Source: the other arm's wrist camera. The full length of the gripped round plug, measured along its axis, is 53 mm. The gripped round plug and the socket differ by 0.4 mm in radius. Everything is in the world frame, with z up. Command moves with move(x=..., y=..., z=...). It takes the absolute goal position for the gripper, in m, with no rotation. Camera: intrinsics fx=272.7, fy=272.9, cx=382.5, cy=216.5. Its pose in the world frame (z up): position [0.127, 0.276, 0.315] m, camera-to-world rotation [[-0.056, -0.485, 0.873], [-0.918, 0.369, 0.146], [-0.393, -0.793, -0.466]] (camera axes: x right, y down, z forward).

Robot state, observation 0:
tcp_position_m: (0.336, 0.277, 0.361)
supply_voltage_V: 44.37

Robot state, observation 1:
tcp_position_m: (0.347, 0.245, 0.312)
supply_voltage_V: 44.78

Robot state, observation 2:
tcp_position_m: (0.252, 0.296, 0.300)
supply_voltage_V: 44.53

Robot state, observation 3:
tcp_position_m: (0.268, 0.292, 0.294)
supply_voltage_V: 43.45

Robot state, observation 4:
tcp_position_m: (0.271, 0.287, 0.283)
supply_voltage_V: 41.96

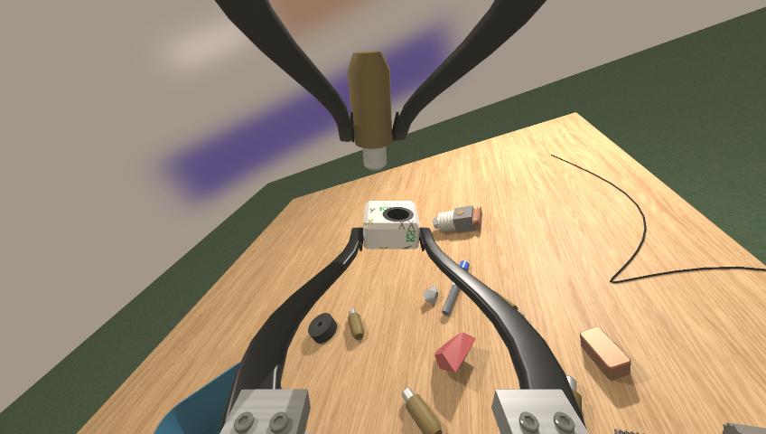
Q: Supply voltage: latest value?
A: 41.96 V
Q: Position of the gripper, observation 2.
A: (0.252, 0.296, 0.300)
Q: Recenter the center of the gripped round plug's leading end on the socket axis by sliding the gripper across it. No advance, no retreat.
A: move(x=0.267, y=0.275, z=0.278)
